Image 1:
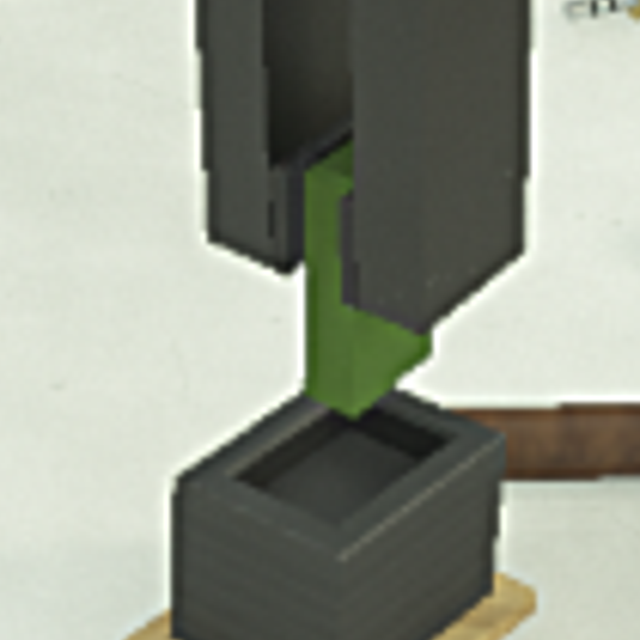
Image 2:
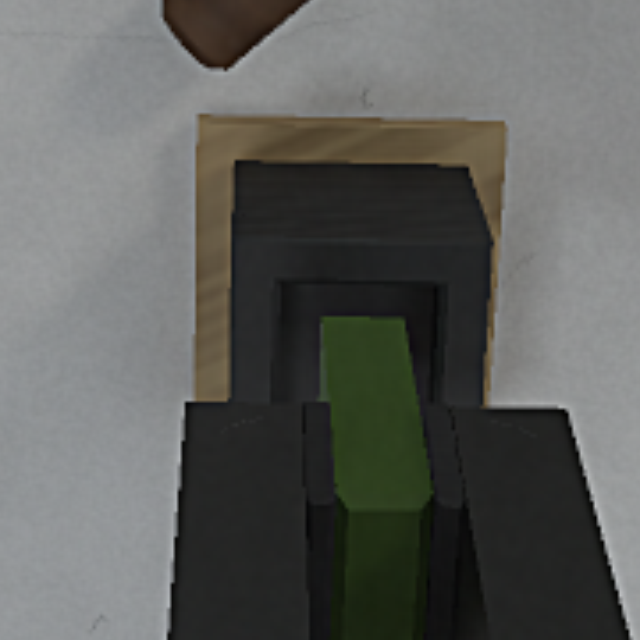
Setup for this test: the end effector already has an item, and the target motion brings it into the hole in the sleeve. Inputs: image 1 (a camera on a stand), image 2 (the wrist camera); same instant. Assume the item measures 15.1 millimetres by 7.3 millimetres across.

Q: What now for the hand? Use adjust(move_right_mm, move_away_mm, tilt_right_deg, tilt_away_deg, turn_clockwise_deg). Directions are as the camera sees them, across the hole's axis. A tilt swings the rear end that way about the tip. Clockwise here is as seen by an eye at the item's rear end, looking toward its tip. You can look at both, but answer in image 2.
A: adjust(-0.4, 4.6, 0, -3, 0)
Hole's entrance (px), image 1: (343, 453)
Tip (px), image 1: (368, 381)
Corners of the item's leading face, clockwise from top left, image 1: (314, 399), (383, 347), (420, 363), (351, 417)
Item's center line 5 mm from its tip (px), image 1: (368, 346)
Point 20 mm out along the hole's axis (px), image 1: (351, 307)
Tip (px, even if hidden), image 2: (358, 387)
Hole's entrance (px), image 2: (356, 399)
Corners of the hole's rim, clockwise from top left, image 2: (280, 286), (440, 289), (428, 506), (275, 504)
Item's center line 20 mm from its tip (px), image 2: (371, 503)
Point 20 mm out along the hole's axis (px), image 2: (367, 497)
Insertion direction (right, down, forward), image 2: [-0.02, -0.35, 0.94]
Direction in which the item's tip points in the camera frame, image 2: [-0.02, -0.40, 0.92]
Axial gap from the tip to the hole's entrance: 8 mm
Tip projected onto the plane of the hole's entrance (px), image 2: (354, 354)
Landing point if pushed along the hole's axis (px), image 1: (364, 435)
